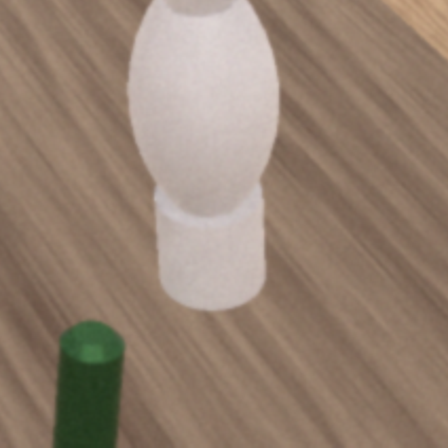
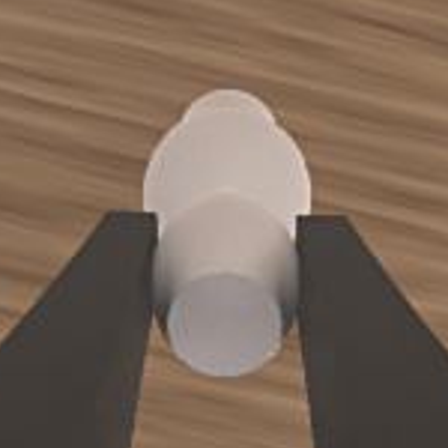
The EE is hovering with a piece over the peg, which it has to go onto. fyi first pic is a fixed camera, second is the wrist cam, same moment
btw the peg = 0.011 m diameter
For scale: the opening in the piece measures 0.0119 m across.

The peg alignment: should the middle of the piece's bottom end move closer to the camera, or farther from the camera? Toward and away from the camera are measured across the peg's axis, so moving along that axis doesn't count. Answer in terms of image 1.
closer
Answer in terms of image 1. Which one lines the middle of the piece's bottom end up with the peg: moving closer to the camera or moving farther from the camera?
closer
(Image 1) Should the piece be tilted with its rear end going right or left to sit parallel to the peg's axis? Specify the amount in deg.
7° right
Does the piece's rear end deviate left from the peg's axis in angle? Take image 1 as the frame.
yes
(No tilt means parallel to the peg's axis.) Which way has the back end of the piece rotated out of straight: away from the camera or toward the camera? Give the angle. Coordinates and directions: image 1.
Toward the camera, 7°
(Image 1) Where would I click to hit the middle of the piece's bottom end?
(212, 276)
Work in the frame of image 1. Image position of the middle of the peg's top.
(93, 332)
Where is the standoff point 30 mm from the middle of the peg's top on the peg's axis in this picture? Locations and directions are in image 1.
(104, 180)
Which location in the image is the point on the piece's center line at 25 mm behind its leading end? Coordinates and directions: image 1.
(206, 162)
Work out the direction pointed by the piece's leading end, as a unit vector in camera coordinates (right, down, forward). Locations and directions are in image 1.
[0.12, 0.83, 0.54]
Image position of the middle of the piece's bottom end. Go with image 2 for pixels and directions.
(228, 137)
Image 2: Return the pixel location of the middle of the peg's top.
(232, 278)
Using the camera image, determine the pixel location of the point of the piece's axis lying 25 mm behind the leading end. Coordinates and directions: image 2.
(227, 171)
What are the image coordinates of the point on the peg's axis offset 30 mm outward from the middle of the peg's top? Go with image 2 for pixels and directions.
(229, 311)
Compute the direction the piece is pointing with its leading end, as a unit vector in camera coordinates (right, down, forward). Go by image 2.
[0.00, -0.18, 0.98]
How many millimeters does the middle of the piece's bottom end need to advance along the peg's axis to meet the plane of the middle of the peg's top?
1.6 mm
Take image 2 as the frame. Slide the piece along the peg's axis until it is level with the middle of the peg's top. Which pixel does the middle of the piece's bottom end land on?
(228, 137)
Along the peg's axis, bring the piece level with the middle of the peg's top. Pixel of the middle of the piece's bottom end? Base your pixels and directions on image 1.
(211, 283)
